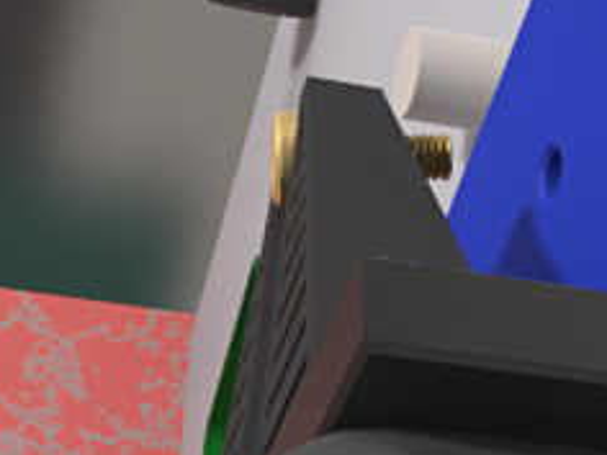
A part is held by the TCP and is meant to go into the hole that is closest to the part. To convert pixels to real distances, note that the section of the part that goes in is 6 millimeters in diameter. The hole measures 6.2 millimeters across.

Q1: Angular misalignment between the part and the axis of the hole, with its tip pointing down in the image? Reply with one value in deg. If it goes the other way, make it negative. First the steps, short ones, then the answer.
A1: Tip at (448, 157)
20 mm back along its center line: (285, 159)
If it were straight, that would be at (289, 131)
The difference has a component of 28.4 px down in the image
At about 8.33 px/mm, that's 28.4 / 8.33 = 3.4 mm
Its back end leans asin(3.4 / 20) = 10° that way, so its tip points up in the image
=> -10

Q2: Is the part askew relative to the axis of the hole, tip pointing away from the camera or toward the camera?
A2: toward

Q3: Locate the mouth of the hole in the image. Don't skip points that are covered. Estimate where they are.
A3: (549, 174)

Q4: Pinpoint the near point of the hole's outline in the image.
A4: (558, 175)

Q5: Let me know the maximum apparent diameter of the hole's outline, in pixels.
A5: 50

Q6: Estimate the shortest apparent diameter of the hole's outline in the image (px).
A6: 19

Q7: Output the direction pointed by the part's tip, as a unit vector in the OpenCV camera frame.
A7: [1.00, 0.00, 0.10]

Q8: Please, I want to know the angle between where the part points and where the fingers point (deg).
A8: 86

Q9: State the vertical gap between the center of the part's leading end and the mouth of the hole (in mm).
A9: 13.2

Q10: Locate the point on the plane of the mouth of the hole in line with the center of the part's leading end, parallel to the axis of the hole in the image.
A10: (549, 174)
